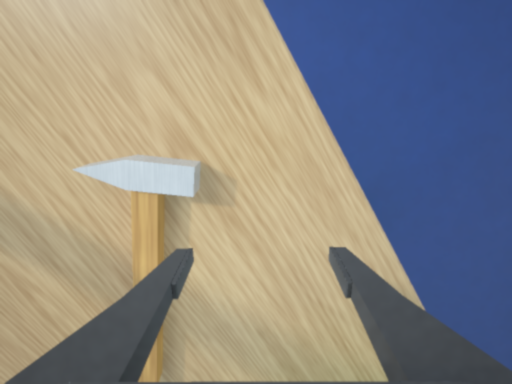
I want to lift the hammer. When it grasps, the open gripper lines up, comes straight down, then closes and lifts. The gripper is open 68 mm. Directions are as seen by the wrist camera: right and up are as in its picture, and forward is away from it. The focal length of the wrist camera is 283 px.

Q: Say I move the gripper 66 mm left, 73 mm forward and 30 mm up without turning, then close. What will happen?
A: It's held firmly, and lifts cleanly.
